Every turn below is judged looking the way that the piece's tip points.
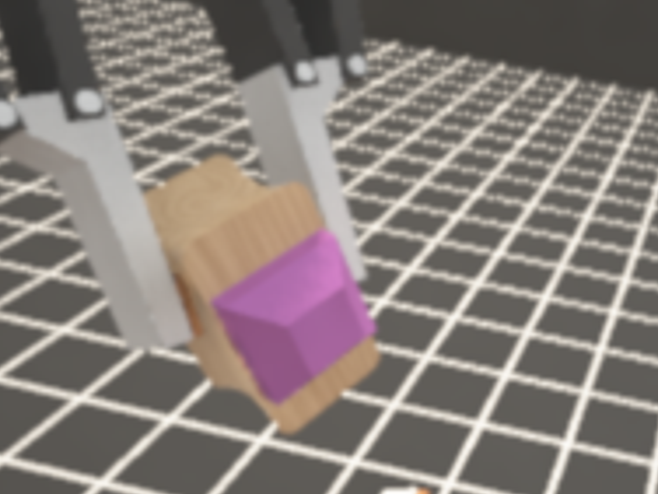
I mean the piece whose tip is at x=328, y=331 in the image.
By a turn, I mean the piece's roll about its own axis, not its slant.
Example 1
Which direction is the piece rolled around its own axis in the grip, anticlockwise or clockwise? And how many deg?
Clockwise, 17.2°
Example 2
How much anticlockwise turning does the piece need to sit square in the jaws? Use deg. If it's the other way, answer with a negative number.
17.2
